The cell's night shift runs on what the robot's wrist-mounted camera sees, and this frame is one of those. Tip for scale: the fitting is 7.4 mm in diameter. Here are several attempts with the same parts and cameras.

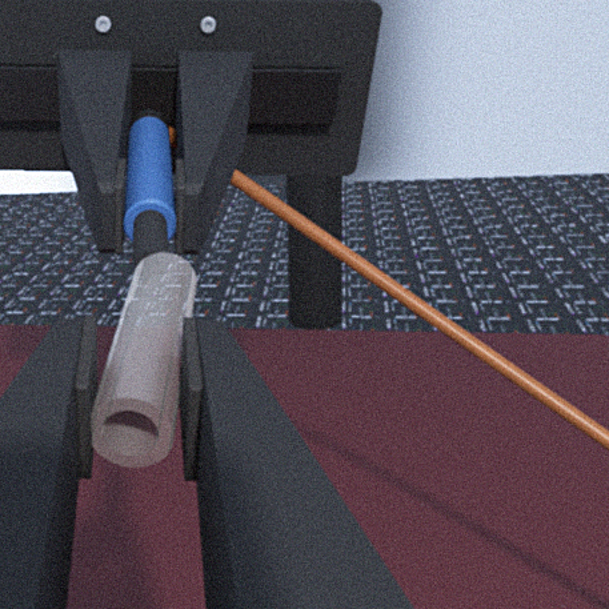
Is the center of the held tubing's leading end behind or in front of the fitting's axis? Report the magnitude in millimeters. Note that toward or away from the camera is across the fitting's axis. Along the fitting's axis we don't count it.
0.7 mm behind
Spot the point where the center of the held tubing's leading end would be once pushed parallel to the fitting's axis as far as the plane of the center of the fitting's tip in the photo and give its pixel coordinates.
(164, 266)
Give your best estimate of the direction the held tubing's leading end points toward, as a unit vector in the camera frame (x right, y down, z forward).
[0.15, -0.51, 0.85]

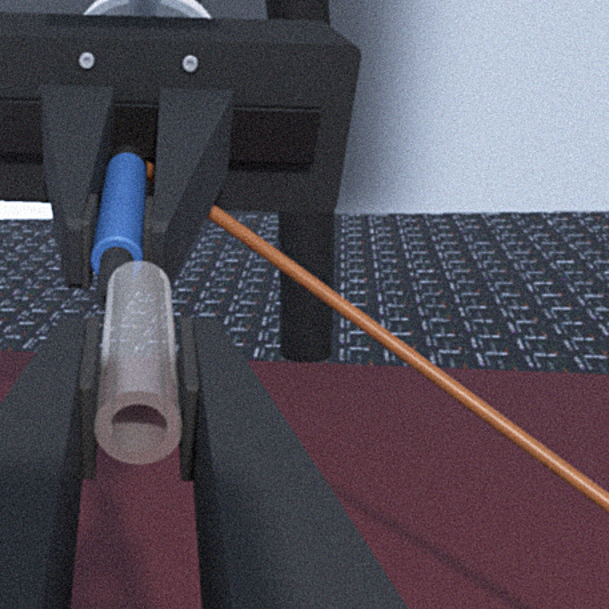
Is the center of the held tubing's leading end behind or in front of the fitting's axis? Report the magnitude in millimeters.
4.3 mm in front
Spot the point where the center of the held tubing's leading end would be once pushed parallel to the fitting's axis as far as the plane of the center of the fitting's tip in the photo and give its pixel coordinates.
(139, 283)
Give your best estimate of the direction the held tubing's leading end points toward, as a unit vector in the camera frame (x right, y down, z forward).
[0.02, -0.46, 0.89]

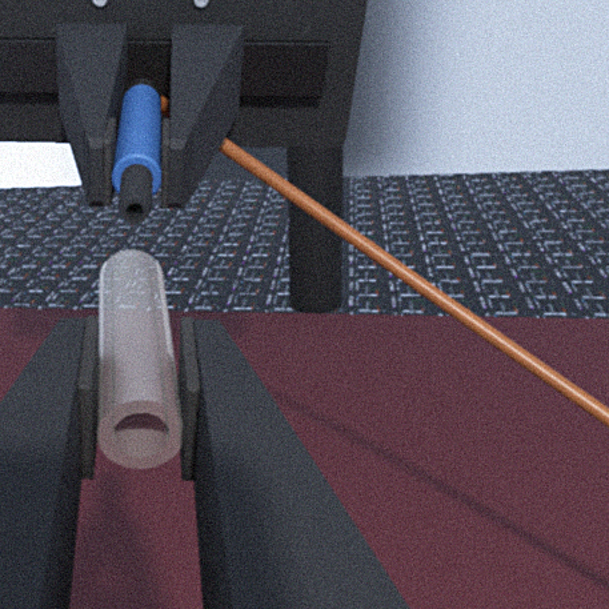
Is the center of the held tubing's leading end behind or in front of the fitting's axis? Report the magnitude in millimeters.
4.9 mm behind
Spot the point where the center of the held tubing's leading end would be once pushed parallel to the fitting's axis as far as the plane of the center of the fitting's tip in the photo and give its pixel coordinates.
(133, 233)
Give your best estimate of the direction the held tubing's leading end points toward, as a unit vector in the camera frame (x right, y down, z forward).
[-0.02, -0.52, 0.85]

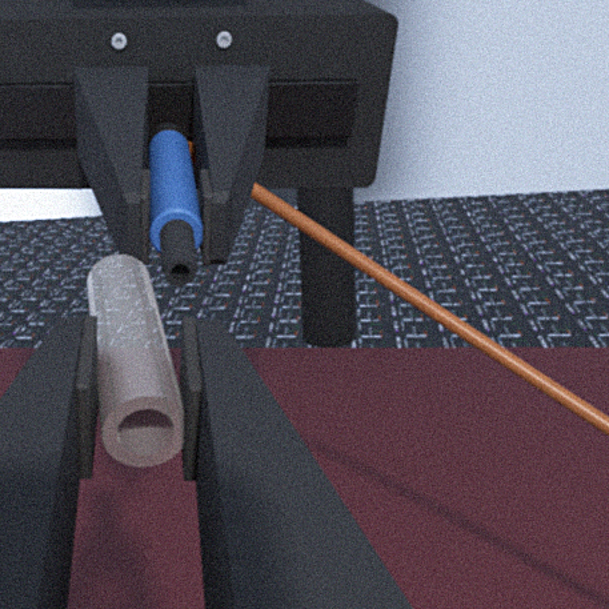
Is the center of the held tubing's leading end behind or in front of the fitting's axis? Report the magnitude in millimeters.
0.4 mm behind
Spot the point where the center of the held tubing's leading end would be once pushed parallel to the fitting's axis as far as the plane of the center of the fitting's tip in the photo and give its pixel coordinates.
(119, 275)
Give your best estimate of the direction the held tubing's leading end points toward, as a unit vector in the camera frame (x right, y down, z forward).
[-0.08, -0.50, 0.86]

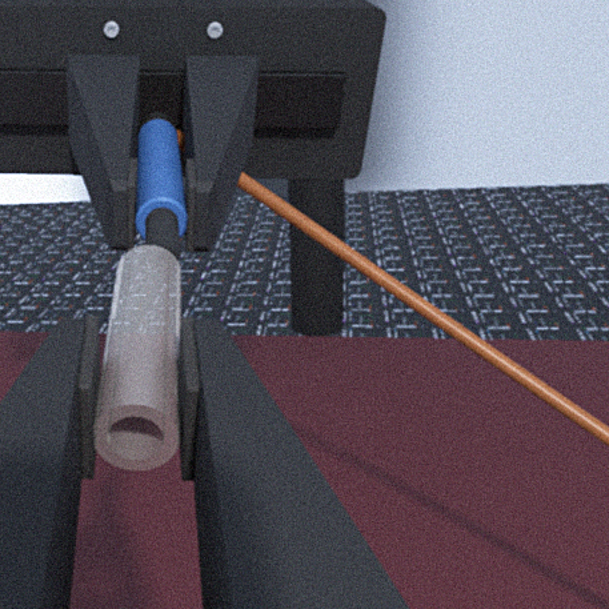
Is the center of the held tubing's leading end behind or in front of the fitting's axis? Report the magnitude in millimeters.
1.5 mm in front
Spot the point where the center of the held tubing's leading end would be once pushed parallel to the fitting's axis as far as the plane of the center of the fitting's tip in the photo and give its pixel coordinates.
(148, 253)
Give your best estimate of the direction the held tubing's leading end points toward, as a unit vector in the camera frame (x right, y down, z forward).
[0.07, -0.55, 0.83]

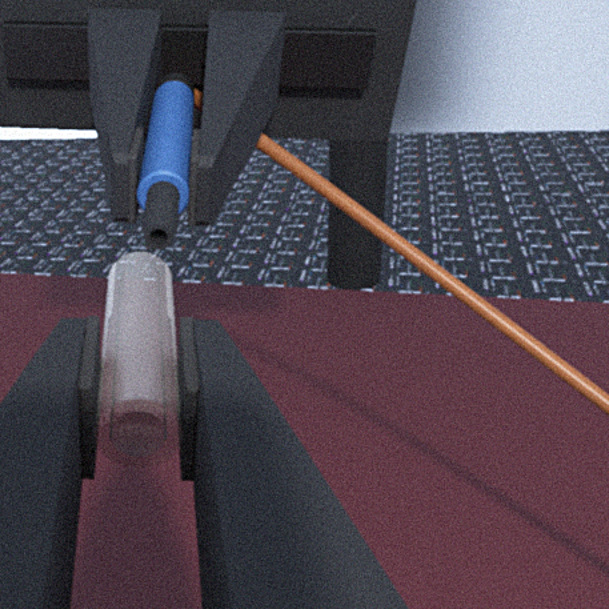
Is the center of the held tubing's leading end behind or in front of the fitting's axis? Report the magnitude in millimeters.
3.1 mm behind
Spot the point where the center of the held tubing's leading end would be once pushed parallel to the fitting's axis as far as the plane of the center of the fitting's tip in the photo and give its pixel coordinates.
(144, 249)
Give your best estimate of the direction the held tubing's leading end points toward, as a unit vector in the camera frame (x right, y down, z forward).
[0.02, -0.51, 0.86]

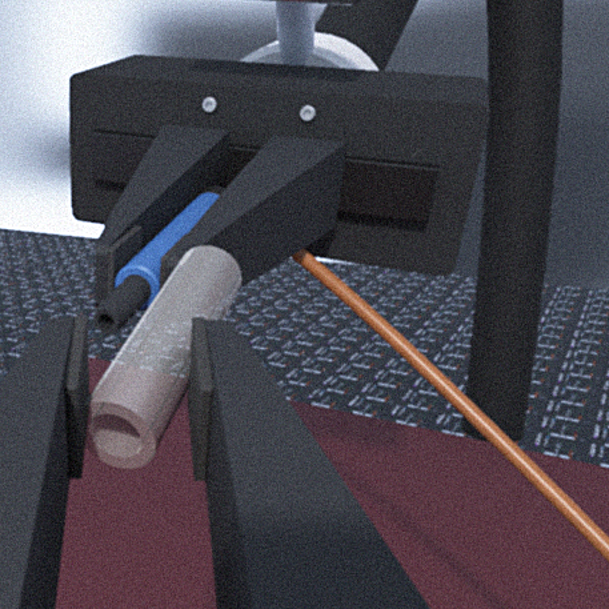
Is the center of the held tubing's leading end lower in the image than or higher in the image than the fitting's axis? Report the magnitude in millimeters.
17.8 mm higher
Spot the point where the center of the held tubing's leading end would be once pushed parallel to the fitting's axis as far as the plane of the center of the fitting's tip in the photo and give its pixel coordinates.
(221, 259)
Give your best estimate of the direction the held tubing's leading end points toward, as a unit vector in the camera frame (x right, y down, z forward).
[0.37, -0.54, 0.76]

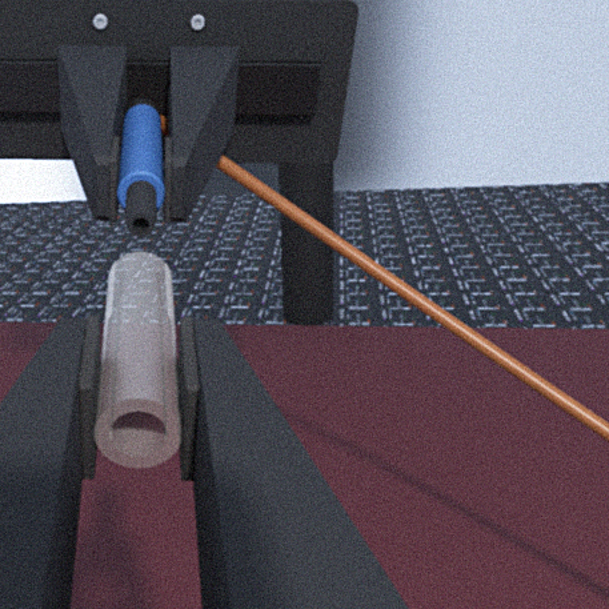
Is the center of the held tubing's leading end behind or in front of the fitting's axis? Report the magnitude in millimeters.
0.0 mm
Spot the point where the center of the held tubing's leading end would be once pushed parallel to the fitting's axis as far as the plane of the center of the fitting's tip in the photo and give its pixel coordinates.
(140, 225)
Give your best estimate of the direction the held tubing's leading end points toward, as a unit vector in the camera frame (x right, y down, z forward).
[0.02, -0.51, 0.86]
